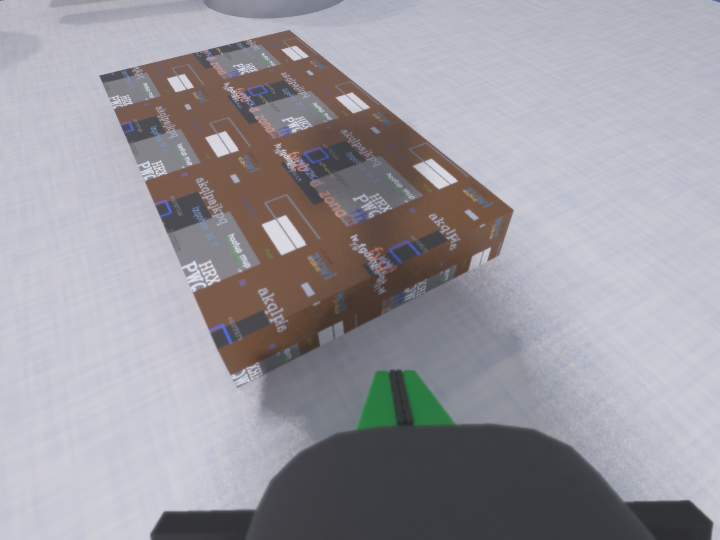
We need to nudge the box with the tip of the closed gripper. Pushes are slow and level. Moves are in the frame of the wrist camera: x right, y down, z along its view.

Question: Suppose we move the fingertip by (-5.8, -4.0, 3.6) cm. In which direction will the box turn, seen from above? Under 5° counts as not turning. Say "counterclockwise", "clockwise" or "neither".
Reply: clockwise

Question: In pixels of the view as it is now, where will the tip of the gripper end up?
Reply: (244, 265)

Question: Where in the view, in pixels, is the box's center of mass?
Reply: (271, 153)

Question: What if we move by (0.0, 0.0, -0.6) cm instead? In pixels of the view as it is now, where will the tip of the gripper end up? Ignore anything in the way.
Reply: (397, 394)

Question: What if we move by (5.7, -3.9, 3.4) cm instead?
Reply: (531, 268)

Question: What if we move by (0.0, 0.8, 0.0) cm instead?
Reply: (395, 412)
